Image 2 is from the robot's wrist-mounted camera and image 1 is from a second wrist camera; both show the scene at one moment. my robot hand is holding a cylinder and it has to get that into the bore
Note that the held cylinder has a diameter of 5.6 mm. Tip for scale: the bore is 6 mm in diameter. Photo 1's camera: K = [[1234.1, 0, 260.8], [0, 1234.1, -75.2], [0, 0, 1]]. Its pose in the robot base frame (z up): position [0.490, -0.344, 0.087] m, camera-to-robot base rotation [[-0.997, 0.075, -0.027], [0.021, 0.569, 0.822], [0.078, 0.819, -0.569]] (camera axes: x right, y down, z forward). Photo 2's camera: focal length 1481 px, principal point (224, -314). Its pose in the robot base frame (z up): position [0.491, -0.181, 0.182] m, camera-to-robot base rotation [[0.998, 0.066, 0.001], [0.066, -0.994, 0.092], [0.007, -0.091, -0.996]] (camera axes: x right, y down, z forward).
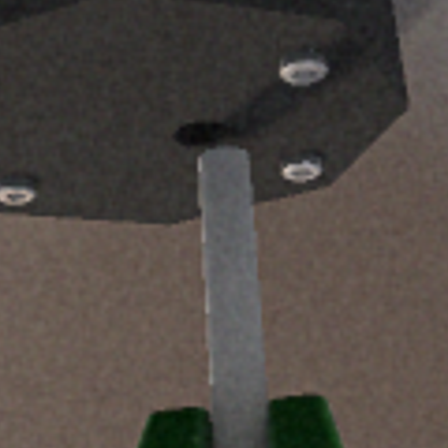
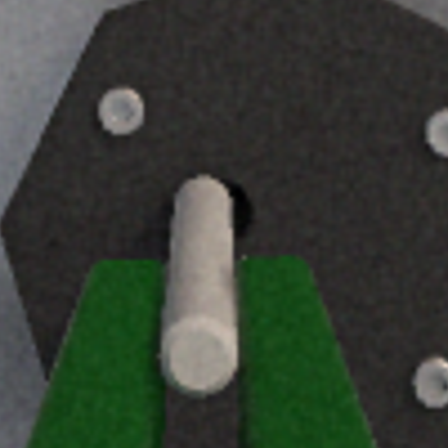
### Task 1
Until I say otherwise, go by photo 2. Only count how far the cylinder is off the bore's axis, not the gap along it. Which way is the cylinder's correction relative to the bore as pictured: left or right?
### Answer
Right
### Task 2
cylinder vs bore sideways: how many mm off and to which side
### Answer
2.0 mm, left
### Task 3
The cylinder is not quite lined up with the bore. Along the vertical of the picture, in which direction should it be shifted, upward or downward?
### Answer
Downward
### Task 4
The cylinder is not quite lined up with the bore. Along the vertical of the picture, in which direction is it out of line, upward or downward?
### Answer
Upward
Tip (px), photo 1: (223, 152)
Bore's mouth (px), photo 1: (203, 134)
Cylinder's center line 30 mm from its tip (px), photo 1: (241, 441)
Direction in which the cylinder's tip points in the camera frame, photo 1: [-0.08, -0.82, 0.57]
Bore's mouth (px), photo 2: (222, 213)
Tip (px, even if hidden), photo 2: (202, 203)
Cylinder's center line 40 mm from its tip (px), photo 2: (199, 344)
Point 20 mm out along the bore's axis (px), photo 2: (223, 273)
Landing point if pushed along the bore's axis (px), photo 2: (202, 199)
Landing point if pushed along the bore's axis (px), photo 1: (222, 137)
